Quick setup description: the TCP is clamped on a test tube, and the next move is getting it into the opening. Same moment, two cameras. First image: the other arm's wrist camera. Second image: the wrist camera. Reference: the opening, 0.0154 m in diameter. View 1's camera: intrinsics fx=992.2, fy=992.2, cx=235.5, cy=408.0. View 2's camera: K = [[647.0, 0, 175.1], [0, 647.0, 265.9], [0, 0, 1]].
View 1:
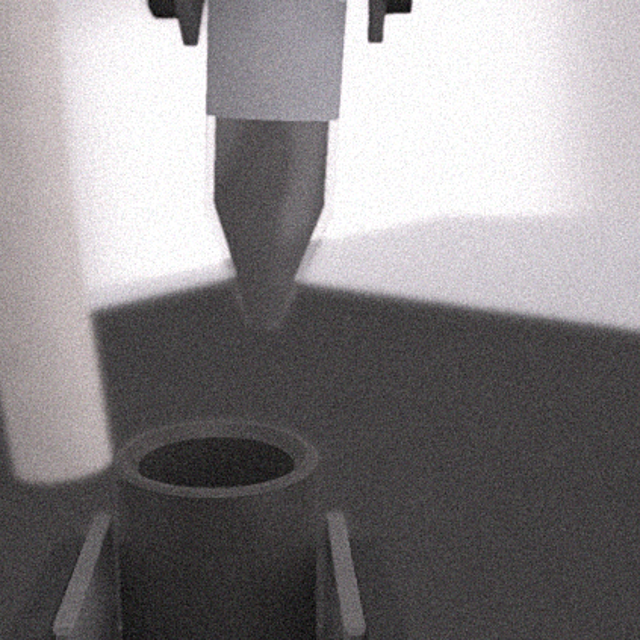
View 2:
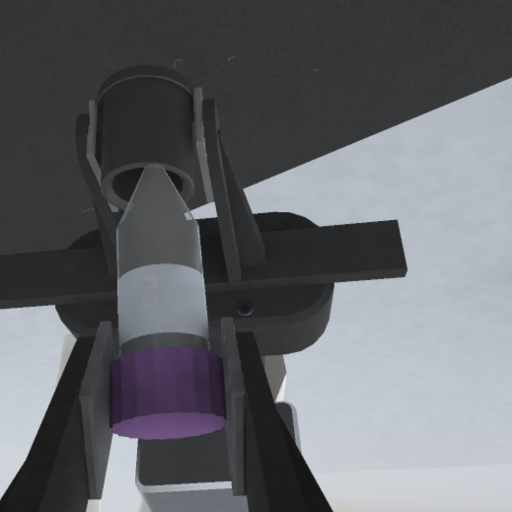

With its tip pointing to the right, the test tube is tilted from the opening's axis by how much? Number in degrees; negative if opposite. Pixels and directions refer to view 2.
-3

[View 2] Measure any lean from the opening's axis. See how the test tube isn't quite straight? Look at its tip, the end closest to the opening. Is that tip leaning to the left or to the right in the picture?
Left

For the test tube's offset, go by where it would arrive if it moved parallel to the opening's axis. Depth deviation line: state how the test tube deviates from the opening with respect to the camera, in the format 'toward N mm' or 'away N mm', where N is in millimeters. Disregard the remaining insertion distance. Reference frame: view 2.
toward 19.6 mm

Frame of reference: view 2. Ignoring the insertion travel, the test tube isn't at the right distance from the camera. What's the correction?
Move it farther from the camera.

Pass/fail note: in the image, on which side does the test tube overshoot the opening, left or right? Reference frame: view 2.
Right

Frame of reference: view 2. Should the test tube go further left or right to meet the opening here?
left
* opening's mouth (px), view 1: (215, 452)
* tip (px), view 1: (263, 326)
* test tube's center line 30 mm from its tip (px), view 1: (275, 46)
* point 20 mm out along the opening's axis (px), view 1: (211, 249)
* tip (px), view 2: (153, 169)
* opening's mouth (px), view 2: (147, 191)
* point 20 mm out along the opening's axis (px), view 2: (147, 274)
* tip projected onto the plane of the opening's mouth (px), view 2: (153, 134)
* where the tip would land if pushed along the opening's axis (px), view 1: (263, 393)

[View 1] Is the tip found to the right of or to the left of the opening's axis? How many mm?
right, 5.2 mm

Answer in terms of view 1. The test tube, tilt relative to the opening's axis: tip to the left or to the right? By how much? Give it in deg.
left, 3°

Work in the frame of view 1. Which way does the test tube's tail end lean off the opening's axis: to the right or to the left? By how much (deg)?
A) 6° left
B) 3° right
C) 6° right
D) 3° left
B
